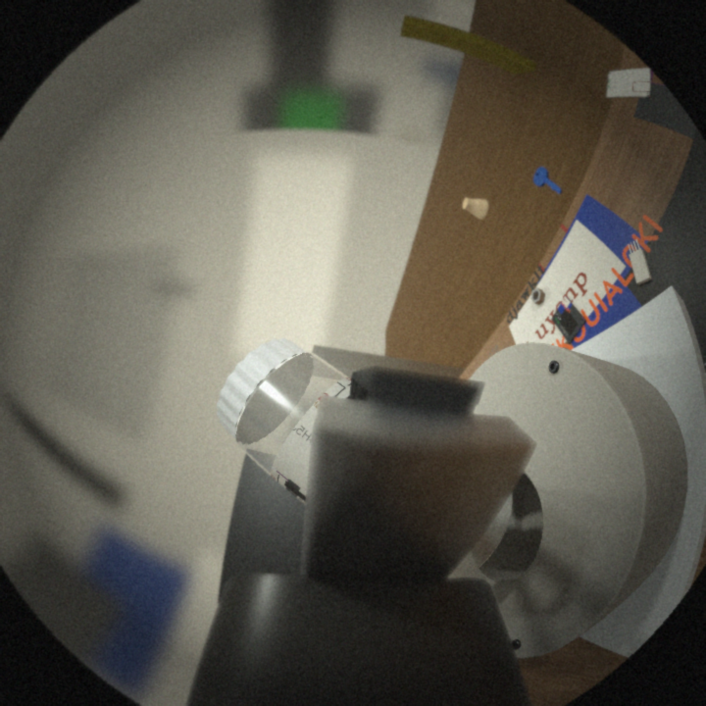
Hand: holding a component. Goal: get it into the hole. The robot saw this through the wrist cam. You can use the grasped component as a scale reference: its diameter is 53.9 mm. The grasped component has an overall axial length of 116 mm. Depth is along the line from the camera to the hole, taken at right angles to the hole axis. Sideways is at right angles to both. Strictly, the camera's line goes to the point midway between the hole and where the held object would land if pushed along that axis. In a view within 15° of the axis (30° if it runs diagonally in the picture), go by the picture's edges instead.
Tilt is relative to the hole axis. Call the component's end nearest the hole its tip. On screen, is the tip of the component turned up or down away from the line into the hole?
down
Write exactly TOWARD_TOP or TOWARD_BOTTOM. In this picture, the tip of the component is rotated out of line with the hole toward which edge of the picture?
TOWARD_BOTTOM
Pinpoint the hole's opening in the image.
(496, 525)
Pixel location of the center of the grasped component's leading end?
(470, 530)
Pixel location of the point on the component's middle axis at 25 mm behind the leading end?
(426, 506)
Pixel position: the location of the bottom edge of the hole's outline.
(495, 582)
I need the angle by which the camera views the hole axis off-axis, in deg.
53
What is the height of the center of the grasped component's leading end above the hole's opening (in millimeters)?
13.4
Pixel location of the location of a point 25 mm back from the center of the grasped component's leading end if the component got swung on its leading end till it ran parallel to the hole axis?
(417, 534)
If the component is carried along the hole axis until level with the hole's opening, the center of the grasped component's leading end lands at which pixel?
(494, 527)
